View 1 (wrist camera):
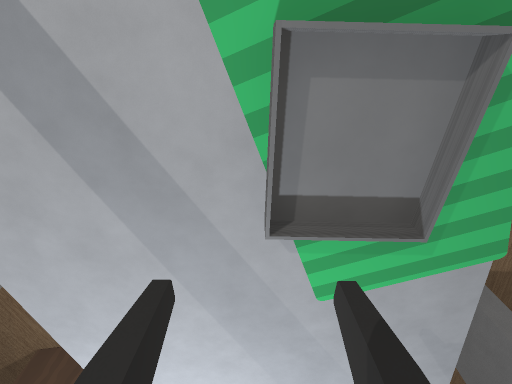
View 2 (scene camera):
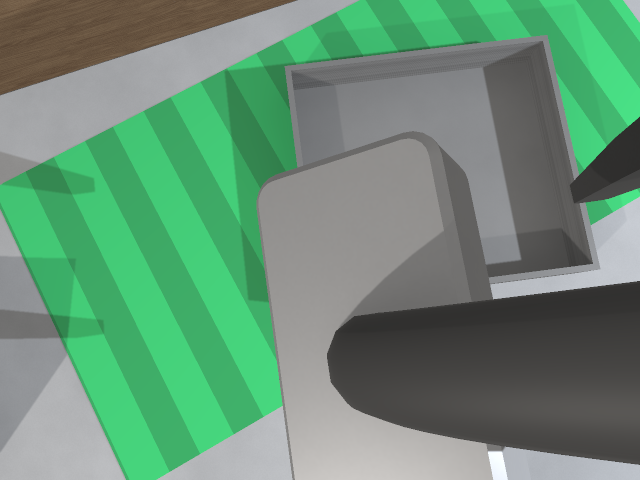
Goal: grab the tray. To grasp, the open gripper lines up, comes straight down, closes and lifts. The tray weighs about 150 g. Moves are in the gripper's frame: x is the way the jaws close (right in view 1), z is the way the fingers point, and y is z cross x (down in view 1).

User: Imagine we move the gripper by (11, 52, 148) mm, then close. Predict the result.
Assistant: It's held firmly, and lifts cleanly.

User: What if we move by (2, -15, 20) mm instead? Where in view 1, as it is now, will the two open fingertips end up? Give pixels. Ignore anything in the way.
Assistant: (186, 231) and (333, 232)

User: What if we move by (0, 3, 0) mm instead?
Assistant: (174, 294) and (333, 295)
